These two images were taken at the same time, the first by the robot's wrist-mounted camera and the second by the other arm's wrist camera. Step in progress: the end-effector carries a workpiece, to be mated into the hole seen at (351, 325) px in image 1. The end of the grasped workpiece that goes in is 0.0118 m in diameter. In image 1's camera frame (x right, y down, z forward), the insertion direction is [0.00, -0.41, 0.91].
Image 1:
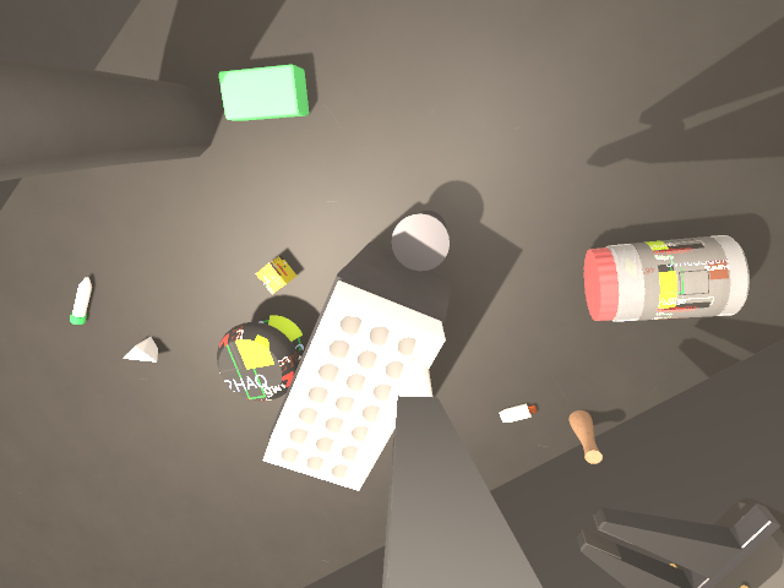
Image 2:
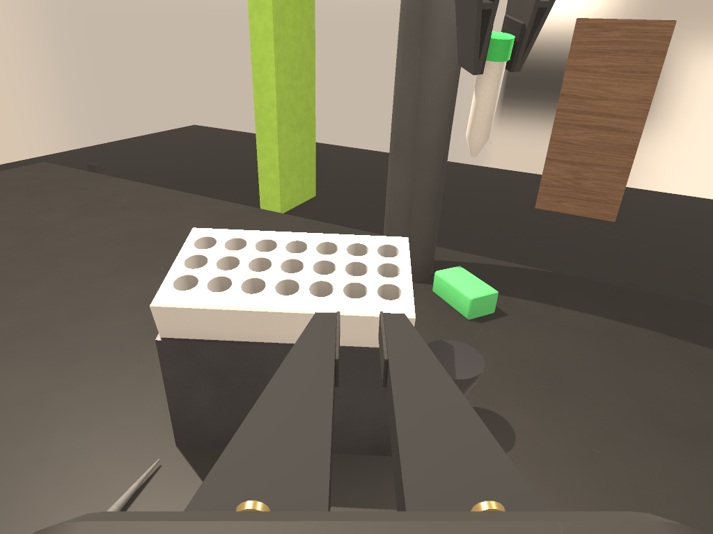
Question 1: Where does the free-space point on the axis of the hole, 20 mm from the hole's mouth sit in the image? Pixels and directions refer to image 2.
x=390, y=225
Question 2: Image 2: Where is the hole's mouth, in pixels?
x=388, y=250
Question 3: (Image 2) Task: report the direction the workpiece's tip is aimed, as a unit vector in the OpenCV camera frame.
[-0.03, 0.78, 0.63]
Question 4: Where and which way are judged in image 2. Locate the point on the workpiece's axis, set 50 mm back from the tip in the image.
x=494, y=52
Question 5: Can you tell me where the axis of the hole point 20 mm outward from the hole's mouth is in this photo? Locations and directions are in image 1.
x=348, y=341
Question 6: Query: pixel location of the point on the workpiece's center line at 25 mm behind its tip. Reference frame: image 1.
x=417, y=393
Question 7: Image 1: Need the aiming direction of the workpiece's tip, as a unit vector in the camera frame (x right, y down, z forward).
[0.00, -0.41, 0.91]
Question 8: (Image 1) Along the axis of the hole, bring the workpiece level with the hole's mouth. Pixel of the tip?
x=407, y=289
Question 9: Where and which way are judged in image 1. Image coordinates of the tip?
x=414, y=360
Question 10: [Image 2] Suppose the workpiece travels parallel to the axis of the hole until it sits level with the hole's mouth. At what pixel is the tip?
x=449, y=274
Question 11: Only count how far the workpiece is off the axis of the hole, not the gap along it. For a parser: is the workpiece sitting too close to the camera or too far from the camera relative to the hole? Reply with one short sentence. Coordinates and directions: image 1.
It is too close to the camera.
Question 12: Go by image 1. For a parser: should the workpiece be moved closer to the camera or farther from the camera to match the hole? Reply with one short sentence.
It should be moved farther from the camera.
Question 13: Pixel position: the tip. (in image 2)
x=473, y=156
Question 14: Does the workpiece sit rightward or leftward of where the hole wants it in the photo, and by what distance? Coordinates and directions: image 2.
Rightward, 40.9 mm
